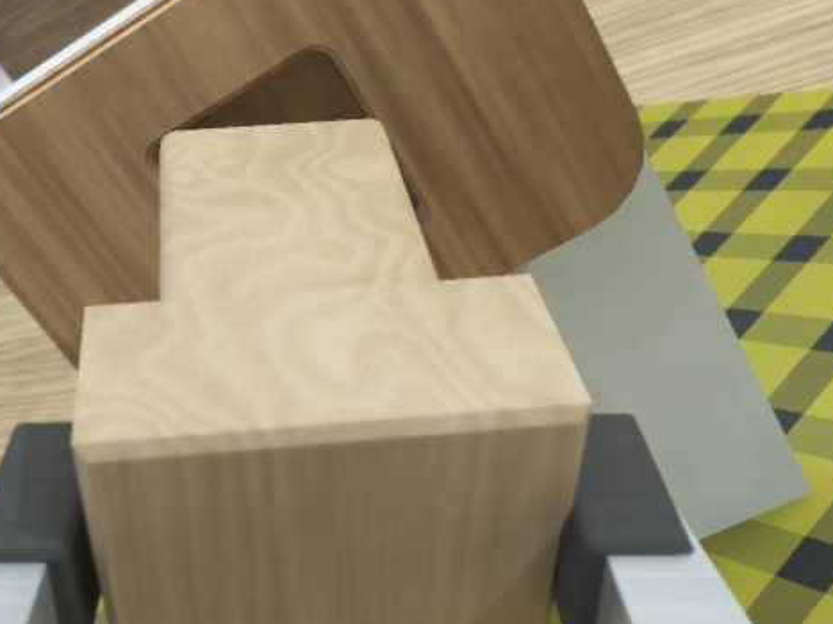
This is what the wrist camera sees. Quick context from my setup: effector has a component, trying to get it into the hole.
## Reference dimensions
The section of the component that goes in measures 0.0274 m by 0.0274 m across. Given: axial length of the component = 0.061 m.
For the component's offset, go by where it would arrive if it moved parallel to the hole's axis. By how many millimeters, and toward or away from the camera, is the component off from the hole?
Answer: 0.9 mm away from the camera.
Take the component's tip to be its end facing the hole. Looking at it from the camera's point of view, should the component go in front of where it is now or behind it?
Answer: front
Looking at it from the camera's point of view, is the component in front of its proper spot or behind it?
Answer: behind
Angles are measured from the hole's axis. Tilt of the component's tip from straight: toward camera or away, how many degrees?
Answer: Toward, 8°
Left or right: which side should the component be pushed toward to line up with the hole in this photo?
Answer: right
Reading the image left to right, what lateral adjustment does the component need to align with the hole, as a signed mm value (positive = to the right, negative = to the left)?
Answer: +1.2 mm
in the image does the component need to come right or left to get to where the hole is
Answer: right
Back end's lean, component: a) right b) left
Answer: a
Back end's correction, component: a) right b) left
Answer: b
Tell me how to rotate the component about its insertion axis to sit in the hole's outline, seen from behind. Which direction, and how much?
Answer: Counterclockwise, 30 degrees
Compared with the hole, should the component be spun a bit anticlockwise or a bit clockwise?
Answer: anticlockwise
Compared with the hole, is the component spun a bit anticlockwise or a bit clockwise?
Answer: clockwise
